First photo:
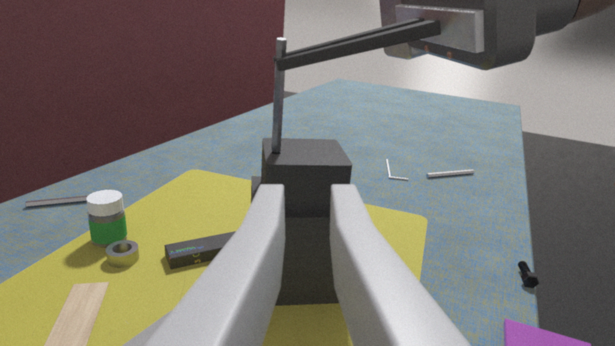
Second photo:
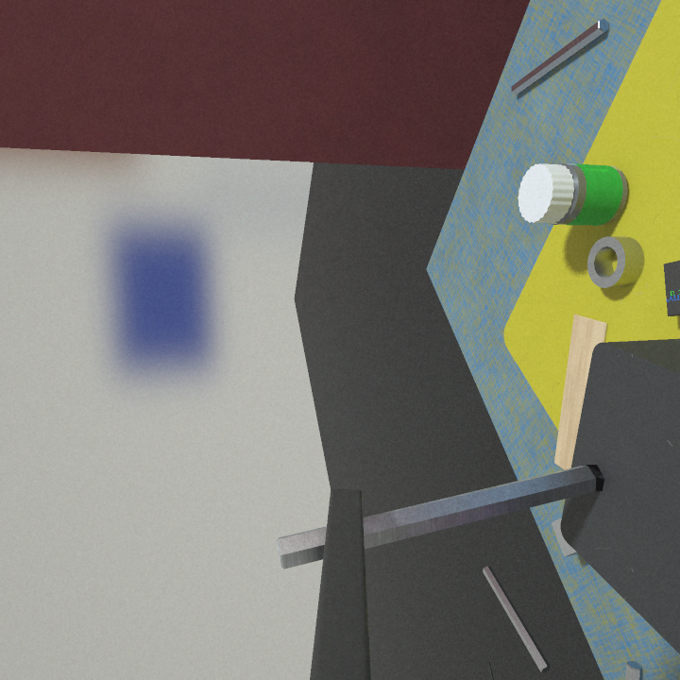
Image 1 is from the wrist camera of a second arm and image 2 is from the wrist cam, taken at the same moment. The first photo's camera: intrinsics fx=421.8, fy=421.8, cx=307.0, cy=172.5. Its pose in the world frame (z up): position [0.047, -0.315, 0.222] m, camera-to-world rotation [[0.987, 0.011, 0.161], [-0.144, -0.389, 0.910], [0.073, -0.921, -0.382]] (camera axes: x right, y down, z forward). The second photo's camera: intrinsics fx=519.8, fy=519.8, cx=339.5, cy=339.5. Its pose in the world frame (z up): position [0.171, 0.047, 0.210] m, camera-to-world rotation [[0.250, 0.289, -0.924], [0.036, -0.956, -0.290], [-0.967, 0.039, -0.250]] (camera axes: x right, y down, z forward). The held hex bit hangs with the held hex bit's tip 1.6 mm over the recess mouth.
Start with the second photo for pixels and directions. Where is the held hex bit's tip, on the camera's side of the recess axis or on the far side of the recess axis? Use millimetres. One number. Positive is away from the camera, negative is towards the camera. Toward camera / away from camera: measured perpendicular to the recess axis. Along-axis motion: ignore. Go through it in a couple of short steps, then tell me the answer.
The second photo: tip at [588, 478], recess at [594, 478]
The first photo: tip at [275, 150], recess at [276, 152]
Let g be the gap along the axis, d the offset away from the second photo's camera, and s the offset downward in the second photo
s ≈ -0.1 mm
In the second photo it looks 1.3 mm out along the axis: 0.78 g + 0.62 d = 1.3
In the first photo it looks 1.5 mm out along the axis: 0.94 g - 0.23 d - 0.26 s = 1.5
Solving: g = 1.6 mm, d = 0.1 mm
=> 0.1
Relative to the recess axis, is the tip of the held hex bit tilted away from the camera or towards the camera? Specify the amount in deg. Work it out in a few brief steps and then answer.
Tip at [588, 478]
50 mm back along its center line: [406, 522]
If it were straight, that would be at [407, 500]
The difference has a component of 6.0 px away from the camera
At about 1.45 px/mm, that's 6.0 / 1.45 = 4.1 mm
Its rear end leans asin(4.1 / 50) = 5° that way, so its tip points towards the camera
=> Towards, 5 deg
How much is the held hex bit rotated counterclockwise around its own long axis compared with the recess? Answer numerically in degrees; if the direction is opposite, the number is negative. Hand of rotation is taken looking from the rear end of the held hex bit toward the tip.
3
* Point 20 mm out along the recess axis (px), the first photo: [277, 126]
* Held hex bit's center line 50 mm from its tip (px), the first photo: [279, 84]
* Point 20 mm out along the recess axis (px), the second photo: [526, 486]
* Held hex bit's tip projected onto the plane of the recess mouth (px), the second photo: [593, 477]
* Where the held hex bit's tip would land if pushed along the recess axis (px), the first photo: [275, 152]
